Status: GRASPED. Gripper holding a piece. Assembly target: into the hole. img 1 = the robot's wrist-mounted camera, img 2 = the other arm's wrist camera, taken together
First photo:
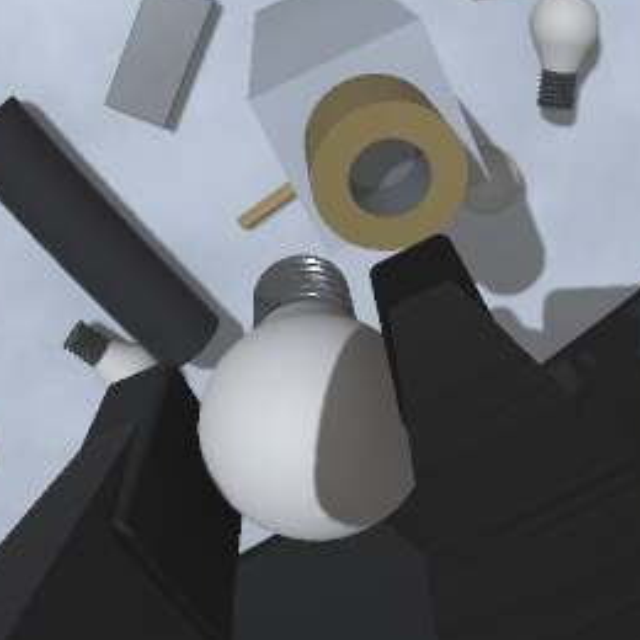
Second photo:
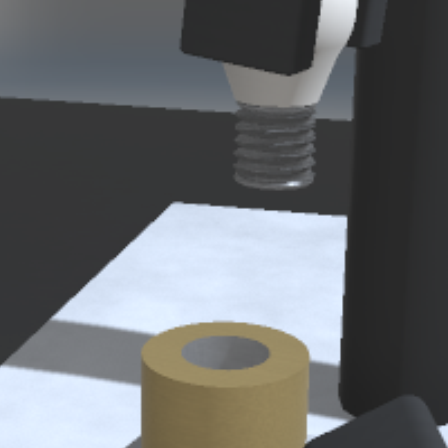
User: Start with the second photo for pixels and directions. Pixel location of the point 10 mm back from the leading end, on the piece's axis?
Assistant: (275, 122)
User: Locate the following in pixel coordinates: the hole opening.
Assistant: (225, 352)
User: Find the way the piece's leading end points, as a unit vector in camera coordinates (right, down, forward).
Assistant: [-0.03, 0.96, 0.26]
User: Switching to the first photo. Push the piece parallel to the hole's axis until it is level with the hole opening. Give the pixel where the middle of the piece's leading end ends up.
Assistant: (294, 226)
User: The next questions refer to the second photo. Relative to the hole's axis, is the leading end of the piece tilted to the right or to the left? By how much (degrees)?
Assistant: 0°
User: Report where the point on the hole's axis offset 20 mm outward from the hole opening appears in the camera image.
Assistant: (228, 233)
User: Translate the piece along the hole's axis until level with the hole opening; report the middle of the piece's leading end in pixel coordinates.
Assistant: (269, 316)
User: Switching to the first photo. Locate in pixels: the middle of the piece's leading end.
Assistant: (301, 295)
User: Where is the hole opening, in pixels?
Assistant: (390, 178)
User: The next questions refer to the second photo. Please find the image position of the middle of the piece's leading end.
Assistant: (273, 180)
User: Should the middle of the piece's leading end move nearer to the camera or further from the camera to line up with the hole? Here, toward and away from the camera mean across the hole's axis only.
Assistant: nearer
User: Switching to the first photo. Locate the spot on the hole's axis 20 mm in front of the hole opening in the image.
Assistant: (411, 226)
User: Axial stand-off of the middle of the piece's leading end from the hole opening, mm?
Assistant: 24.6 mm
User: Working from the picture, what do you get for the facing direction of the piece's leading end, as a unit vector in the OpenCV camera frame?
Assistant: [-0.07, -0.28, 0.96]
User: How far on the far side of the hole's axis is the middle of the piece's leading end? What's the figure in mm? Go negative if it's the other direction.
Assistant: 4.1
